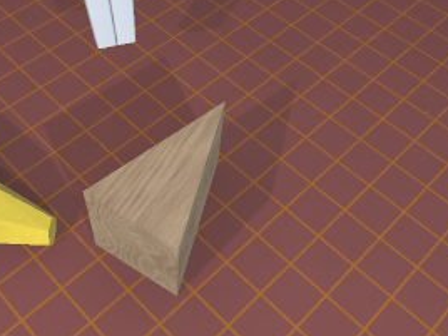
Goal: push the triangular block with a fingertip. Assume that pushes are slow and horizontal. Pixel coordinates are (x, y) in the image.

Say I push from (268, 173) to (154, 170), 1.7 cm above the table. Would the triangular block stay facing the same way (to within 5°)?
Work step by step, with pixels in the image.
In the image, it goes mostly left.
The center of mass is at (165, 204).
The push's line passes above the center of mass.
Pushing left, above the center of mass, turns it counterclockwise.
Answer: No.
